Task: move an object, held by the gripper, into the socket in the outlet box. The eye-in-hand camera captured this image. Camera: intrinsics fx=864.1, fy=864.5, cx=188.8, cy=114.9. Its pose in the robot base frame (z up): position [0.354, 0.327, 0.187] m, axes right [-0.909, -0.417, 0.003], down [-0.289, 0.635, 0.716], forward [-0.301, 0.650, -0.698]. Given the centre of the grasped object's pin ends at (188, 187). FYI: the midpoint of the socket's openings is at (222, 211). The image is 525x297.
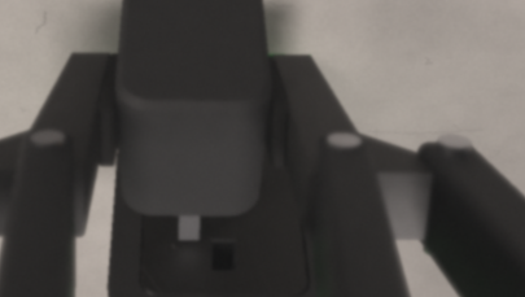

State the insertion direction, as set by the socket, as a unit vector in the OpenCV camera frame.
[-0.02, 0.70, 0.72]
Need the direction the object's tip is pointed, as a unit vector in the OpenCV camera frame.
[-0.02, 0.70, 0.72]
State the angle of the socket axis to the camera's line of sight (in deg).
38
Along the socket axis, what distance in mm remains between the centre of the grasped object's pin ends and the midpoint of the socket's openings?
1.2 mm
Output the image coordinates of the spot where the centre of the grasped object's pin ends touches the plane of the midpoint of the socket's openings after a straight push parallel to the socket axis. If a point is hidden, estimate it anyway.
(188, 190)
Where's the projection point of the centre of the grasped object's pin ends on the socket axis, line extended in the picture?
(222, 207)
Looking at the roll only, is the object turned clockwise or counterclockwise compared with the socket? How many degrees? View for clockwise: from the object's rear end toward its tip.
0°
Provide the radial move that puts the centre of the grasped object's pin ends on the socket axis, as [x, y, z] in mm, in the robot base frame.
[-6.5, -2.8, 5.5]
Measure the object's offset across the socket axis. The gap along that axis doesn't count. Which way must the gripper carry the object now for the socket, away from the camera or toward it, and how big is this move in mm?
Toward the camera, 5.1 mm.
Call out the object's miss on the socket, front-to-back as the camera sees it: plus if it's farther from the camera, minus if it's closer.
+5.1 mm
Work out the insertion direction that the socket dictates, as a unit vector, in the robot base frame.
[-0.40, 0.92, 0.00]
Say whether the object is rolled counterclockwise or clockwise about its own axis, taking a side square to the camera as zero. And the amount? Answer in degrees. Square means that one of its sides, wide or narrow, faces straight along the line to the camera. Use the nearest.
1° counterclockwise
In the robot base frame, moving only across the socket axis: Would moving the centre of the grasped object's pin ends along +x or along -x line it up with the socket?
-x
